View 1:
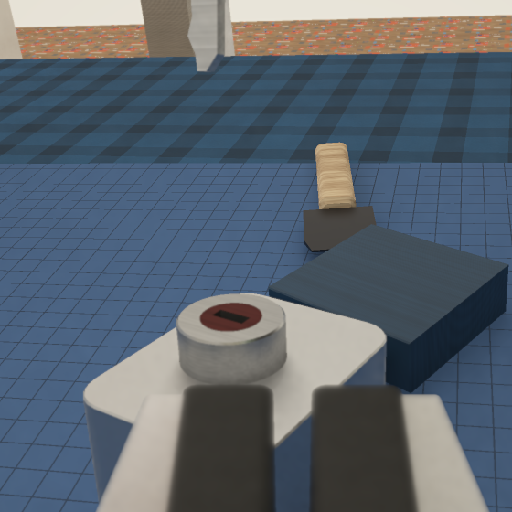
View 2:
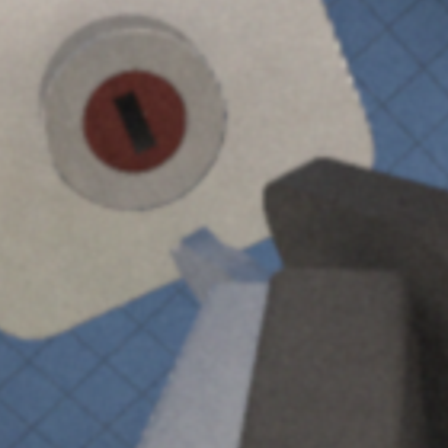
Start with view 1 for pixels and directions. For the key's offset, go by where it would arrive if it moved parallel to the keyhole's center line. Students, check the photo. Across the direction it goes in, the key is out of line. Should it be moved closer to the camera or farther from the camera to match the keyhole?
Closer

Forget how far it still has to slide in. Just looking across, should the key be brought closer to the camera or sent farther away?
closer

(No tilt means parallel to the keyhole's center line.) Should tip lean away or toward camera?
away

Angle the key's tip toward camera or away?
away

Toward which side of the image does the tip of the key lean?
Left

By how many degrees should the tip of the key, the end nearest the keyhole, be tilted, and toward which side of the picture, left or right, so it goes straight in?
4° to the right

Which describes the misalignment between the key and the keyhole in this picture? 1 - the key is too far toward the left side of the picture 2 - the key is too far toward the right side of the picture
1
